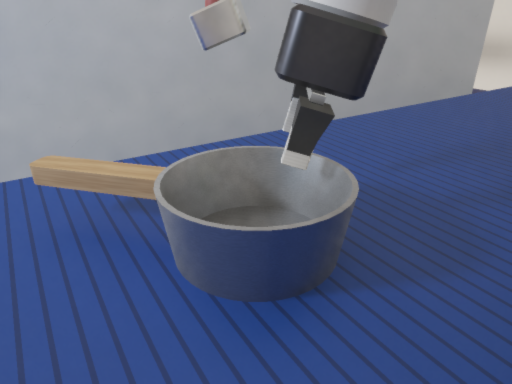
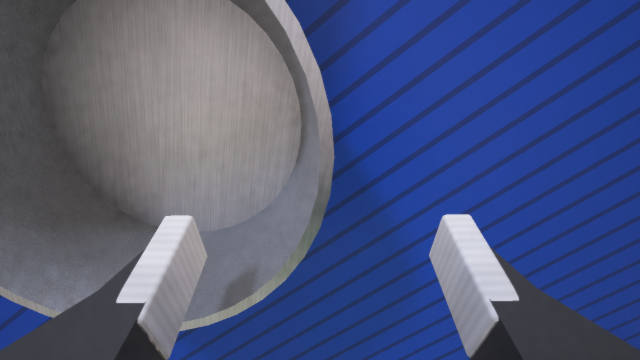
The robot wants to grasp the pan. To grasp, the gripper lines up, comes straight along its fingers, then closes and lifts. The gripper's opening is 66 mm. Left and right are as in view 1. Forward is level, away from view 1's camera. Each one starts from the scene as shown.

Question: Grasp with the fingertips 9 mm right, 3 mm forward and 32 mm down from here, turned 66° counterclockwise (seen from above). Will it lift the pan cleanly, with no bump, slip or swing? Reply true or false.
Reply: false

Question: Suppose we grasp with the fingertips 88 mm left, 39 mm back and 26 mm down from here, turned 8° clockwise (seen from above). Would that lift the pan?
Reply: No

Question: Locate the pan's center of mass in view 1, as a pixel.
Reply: (244, 220)

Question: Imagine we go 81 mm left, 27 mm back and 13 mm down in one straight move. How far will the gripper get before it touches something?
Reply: About 78 mm

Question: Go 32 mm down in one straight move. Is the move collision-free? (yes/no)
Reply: yes
